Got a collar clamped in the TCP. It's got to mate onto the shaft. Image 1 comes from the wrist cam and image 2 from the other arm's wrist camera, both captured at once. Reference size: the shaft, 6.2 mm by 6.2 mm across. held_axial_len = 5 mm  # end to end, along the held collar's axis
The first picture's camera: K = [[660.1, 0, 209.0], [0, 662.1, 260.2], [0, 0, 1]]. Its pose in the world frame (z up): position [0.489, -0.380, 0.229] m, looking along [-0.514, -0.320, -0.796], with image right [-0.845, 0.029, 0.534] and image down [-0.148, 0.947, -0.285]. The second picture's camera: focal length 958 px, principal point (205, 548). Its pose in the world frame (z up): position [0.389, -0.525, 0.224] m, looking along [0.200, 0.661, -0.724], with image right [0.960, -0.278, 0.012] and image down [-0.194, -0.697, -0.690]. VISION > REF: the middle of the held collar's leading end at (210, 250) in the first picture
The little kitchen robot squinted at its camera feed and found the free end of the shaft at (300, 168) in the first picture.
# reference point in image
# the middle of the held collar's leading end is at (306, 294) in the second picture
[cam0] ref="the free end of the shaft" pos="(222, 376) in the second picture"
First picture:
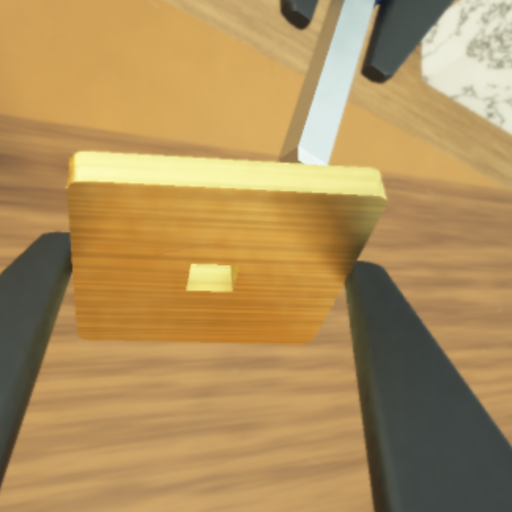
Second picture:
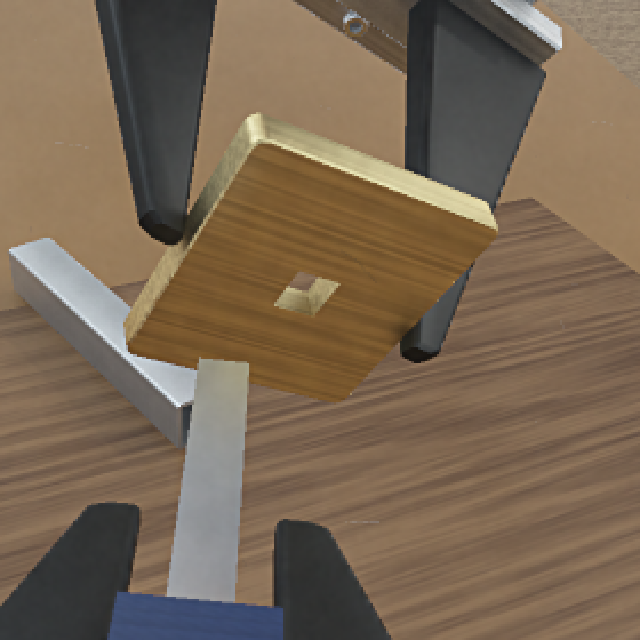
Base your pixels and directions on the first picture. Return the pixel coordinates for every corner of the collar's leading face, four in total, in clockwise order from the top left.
(69, 148), (384, 167), (307, 319), (79, 314)
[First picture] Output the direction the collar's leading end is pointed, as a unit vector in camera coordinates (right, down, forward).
[-0.04, -0.82, 0.56]
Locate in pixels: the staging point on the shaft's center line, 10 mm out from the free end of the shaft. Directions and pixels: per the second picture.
(226, 337)
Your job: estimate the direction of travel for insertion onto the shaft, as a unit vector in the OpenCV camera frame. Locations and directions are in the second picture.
[-0.07, 0.66, -0.75]
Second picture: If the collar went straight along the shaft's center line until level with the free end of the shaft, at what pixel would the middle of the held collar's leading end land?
(308, 377)
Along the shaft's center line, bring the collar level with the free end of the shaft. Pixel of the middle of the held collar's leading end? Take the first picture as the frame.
(252, 133)
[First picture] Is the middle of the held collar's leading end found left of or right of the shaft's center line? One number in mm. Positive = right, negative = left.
-9
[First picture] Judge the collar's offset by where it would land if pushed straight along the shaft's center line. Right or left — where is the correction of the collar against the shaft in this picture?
Right
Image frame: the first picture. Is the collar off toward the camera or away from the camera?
toward the camera
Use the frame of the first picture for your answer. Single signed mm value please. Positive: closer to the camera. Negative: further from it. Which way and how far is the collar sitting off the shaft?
5
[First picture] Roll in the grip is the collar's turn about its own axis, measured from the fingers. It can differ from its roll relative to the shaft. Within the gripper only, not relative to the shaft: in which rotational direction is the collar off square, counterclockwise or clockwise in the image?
Clockwise
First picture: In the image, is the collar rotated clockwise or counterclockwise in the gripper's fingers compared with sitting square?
clockwise
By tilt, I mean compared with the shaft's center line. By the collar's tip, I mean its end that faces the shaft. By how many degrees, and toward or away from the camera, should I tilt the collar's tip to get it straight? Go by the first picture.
12 degrees, toward the camera.
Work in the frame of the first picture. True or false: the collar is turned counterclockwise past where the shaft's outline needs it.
True
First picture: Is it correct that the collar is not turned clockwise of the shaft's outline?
Yes
